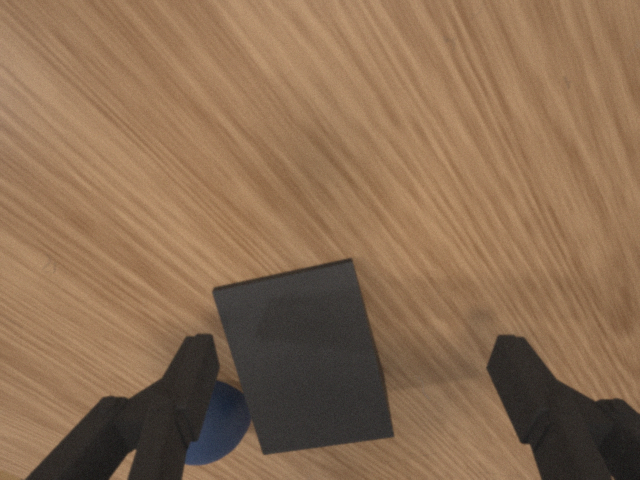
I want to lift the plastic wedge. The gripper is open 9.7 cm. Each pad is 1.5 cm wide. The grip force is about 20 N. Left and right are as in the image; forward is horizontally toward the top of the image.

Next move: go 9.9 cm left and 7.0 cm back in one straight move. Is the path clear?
No.
